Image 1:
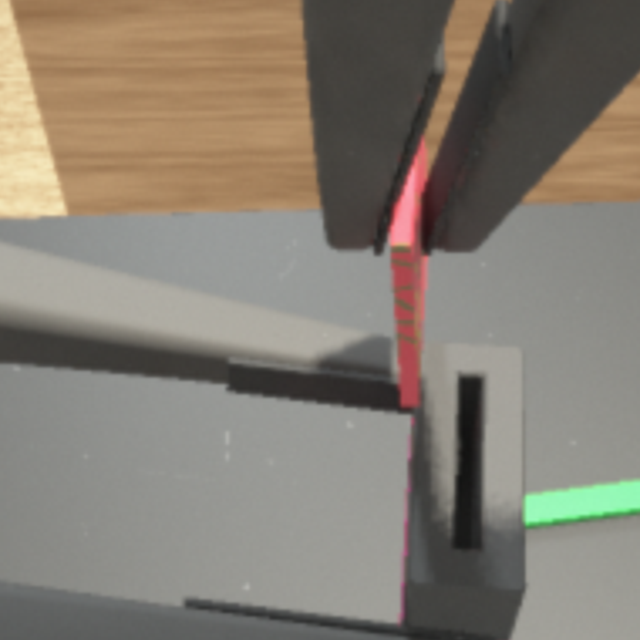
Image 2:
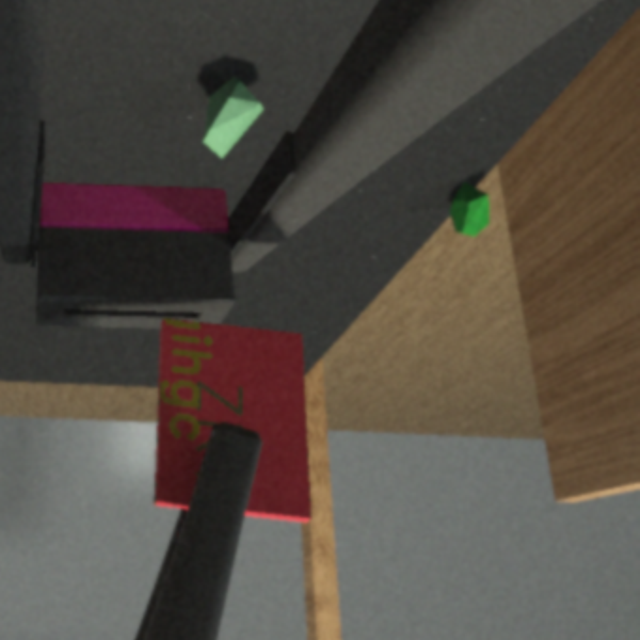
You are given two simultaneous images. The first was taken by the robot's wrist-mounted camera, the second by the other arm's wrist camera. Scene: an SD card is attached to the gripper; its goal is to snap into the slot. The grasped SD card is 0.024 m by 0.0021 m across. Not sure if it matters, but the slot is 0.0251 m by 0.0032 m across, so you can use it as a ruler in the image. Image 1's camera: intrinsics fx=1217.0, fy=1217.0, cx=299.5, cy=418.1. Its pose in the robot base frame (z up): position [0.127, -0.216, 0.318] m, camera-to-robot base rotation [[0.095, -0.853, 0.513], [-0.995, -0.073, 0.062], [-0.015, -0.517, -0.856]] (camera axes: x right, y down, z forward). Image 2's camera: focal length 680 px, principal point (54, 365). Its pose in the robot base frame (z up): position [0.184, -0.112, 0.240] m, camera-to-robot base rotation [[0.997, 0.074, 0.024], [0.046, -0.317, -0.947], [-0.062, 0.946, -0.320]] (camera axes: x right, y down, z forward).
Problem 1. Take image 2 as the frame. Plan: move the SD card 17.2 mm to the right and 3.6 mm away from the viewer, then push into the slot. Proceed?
Not yet. That move goes the wrong way. Swing the SD card's rear end 4 degrees to the right and 6 degrees away from the viewer, pivoting on its leading end. Move the SD card 17.2 mm to the left and 3.6 mm away from the viewer. Then push it straight in.

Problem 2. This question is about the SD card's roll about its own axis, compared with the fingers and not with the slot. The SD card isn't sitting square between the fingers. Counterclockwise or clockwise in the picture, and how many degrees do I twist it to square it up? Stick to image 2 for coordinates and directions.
Counterclockwise, 7°

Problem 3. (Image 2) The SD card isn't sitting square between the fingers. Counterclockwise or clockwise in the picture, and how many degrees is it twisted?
Clockwise, 7°
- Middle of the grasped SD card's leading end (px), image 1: (415, 323)
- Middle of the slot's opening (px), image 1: (469, 457)
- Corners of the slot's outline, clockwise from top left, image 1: (458, 373), (483, 375), (481, 549), (453, 547)
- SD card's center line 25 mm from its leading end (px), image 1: (409, 194)
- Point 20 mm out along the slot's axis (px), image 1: (487, 357)
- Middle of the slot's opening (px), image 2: (131, 314)
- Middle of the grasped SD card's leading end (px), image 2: (230, 327)
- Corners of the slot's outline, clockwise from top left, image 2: (64, 309), (201, 312), (196, 319), (63, 316)
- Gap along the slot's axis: 5.3 mm
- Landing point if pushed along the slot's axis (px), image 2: (228, 299)
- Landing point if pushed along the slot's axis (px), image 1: (412, 349)
